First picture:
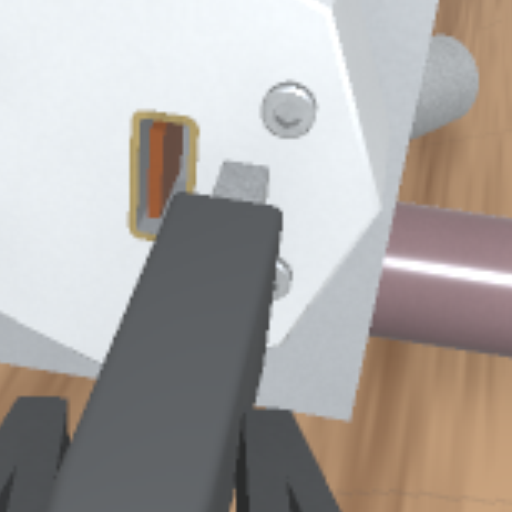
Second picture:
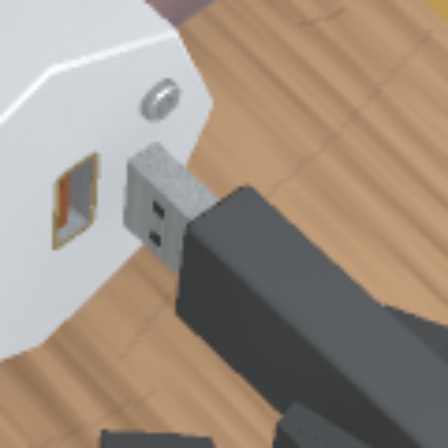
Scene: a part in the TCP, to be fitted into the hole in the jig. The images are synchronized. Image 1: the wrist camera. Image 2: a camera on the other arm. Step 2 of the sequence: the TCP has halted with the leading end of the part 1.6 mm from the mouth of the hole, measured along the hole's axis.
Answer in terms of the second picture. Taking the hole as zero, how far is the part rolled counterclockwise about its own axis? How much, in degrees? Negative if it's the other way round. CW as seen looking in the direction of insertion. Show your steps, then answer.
Across its leading end, its midline runs from [123, 192] to [153, 172]
Matched to the hole, that would run from [123, 192] to [153, 172]
So it's rolled about 0°
So: 0

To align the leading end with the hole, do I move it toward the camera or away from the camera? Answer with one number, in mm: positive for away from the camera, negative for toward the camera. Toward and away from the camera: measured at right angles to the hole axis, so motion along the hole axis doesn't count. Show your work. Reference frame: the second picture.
The second picture: leading end at [138, 182], hole at [75, 201]
The first picture: leading end at [241, 218], hole at [162, 180]
Let g be the gap along the axis, d the offset away from the second picture's camera, and s the offset downward in the second picture
s ≈ -6.4 mm
In the second picture it looks 3.8 mm out along the axis: 0.9 g + 0.44 d + 0.01 s = 3.8
In the first picture it looks 8.5 mm across the axis (right is positive): 0.73 d - 0.68 s = 8.5
Solving: g = 1.5 mm, d = 5.7 mm
So: -5.7

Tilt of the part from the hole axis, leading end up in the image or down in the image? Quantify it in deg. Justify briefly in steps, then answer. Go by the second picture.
Leading end at [138, 182]
30 mm back along its center line: [319, 351]
If it were straight, that would be at [319, 351]
The difference has a component of 0.0 px down in the image
At about 9.19 px/mm, that's 0.0 / 9.19 = 0.0 mm
Its back end leans asin(0.0 / 30) = 0° that way
So: 0°
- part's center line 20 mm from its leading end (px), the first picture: [205, 335]
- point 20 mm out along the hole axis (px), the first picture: [113, 290]
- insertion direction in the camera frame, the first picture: [0.16, -0.65, 0.74]
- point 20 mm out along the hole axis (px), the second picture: [194, 314]
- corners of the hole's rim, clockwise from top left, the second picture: [60, 179], [93, 156], [89, 223], [57, 245]
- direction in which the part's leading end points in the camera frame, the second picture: [-0.64, -0.67, 0.37]
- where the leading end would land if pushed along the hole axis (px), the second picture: [129, 174]
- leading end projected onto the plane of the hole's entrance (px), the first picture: [243, 210]
